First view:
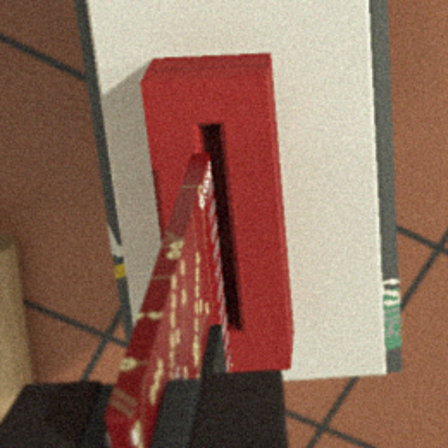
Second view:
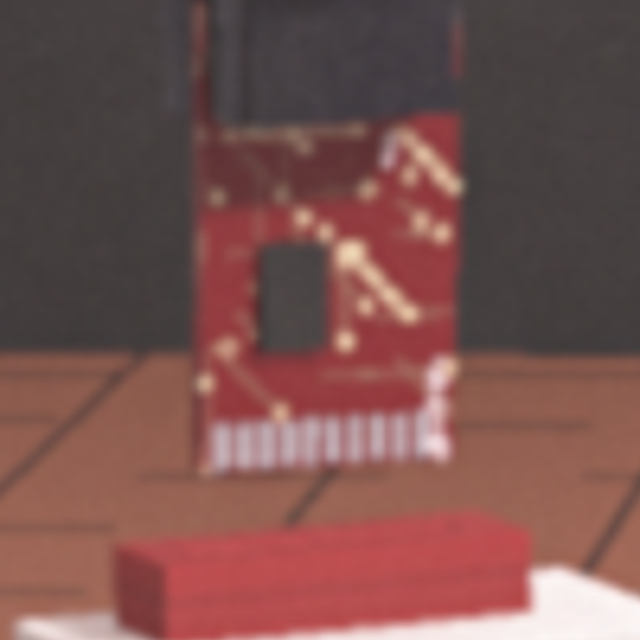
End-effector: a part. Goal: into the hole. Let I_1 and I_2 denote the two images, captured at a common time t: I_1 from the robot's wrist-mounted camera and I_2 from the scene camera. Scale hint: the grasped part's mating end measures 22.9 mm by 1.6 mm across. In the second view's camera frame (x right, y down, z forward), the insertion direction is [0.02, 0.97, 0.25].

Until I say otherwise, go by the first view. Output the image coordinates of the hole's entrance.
[220, 234]

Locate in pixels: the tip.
[212, 263]

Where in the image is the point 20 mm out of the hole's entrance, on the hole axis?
[192, 352]

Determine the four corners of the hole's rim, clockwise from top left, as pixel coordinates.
[197, 127], [219, 125], [241, 333], [220, 335]

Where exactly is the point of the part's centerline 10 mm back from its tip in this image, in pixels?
[199, 320]

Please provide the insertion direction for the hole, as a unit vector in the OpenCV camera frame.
[-0.08, -0.36, 0.93]

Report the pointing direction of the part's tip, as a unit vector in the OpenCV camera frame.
[-0.09, -0.33, 0.94]

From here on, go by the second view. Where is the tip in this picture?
[323, 465]

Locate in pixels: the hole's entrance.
[322, 537]

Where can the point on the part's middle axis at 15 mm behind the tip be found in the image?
[325, 285]

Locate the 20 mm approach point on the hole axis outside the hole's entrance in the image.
[318, 298]

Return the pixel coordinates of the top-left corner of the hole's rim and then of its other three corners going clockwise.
[187, 547], [445, 523], [455, 527], [197, 551]

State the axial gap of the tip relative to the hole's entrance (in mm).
6.1

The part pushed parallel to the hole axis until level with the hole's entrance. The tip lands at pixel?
[324, 537]

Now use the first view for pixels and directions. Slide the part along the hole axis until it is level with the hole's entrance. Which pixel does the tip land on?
[219, 233]

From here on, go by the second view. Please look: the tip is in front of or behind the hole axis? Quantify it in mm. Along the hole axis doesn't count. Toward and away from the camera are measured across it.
0.1 mm behind

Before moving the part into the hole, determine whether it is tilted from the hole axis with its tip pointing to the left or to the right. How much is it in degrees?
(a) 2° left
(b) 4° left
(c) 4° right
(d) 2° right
a

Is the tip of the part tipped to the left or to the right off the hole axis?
left
